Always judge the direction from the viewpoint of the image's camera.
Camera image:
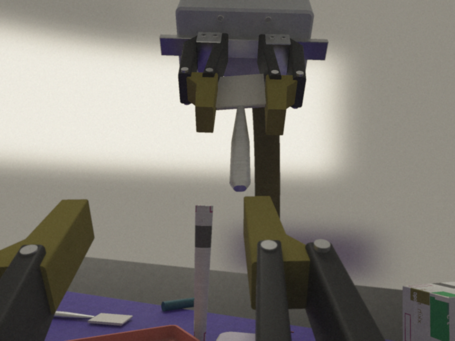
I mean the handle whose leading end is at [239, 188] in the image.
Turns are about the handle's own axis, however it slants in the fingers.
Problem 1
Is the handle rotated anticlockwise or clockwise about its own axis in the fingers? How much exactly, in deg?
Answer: 6.1° anticlockwise
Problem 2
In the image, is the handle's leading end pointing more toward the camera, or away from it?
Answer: Toward
